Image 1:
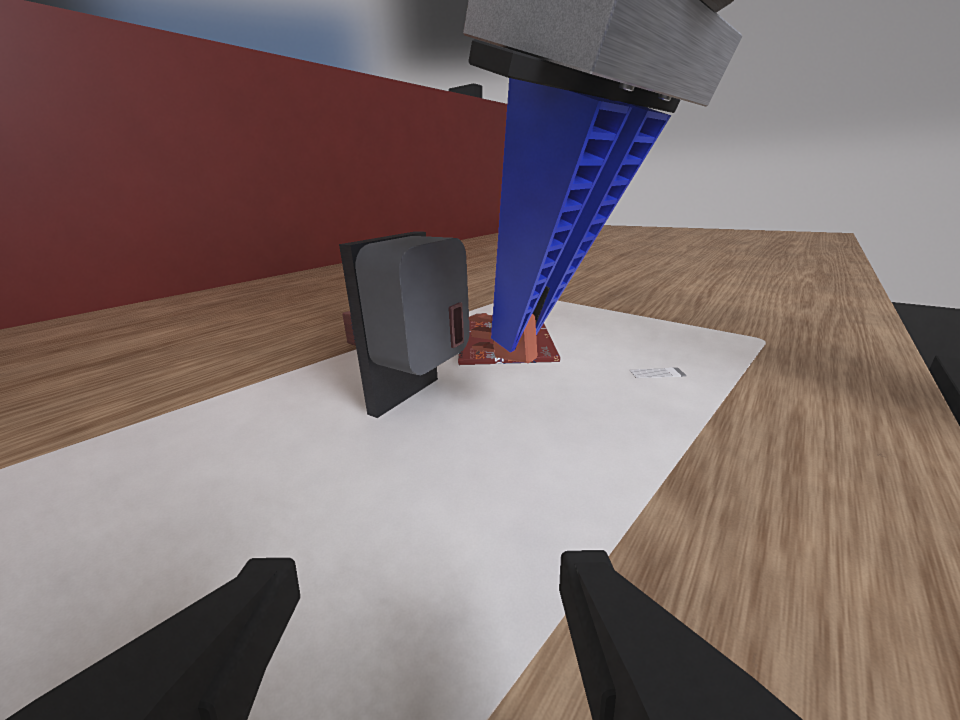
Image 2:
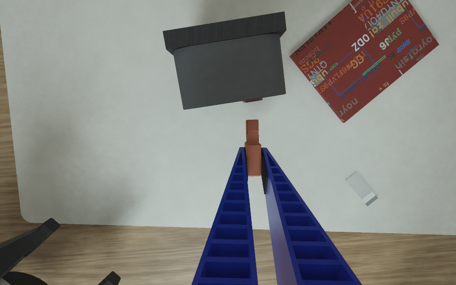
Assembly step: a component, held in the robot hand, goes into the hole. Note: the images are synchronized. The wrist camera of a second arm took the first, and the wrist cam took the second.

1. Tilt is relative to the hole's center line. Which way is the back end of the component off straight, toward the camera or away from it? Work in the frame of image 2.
Toward the camera, by 6°.
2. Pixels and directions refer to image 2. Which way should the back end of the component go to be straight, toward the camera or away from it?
Away from the camera, by 6°.
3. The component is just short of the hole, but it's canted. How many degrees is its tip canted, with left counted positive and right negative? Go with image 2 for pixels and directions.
-7°
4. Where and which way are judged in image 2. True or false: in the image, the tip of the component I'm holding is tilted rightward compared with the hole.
True
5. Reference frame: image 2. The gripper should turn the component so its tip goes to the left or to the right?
So the tip goes to the left.
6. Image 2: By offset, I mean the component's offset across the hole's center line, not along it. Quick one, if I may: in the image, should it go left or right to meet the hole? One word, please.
right
